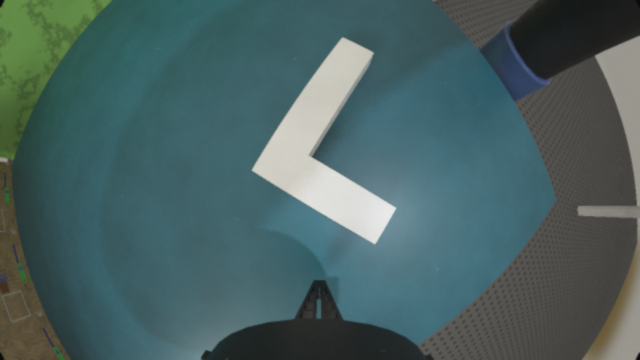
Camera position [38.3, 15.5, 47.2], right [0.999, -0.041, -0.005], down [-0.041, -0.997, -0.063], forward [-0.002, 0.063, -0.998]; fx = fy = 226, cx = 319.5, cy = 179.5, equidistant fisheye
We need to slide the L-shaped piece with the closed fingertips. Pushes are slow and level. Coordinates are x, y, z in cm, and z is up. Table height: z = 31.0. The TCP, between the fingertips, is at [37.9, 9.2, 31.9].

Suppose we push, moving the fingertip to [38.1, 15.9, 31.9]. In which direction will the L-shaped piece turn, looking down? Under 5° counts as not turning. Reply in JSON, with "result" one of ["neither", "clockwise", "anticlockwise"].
{"result": "neither"}
